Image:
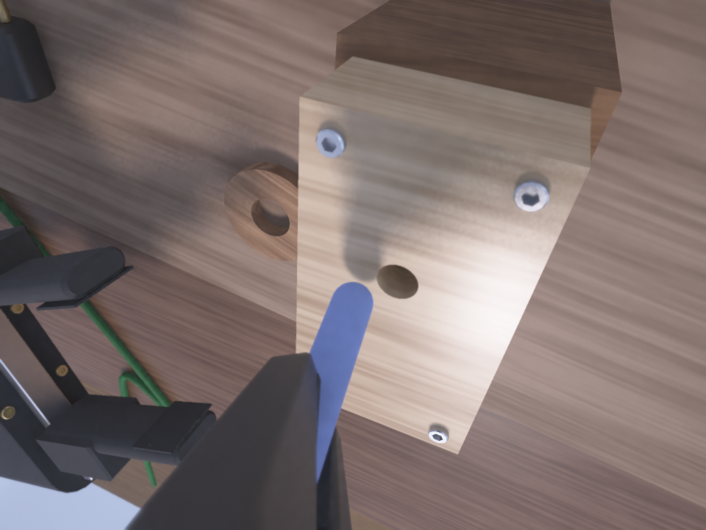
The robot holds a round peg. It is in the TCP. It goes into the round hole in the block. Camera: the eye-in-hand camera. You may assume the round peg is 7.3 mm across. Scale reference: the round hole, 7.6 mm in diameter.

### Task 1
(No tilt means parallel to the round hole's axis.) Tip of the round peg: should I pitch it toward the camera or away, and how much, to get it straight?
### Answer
Away, 4°
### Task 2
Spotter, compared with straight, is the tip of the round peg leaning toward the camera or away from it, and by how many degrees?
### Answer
Toward the camera, 4°
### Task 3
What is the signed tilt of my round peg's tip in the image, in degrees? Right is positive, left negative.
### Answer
-7°
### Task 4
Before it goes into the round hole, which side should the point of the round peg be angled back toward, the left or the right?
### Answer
It should be angled back toward the right.
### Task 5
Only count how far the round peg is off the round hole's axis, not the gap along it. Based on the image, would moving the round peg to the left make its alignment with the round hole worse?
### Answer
Yes
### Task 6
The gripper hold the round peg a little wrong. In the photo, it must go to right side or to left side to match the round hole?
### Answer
Right side
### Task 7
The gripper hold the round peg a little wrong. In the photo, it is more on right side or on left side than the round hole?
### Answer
Left side
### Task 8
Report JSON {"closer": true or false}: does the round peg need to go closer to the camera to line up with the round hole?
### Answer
{"closer": true}
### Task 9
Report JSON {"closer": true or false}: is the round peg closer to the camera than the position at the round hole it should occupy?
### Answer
{"closer": false}
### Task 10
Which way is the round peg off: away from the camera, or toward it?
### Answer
away
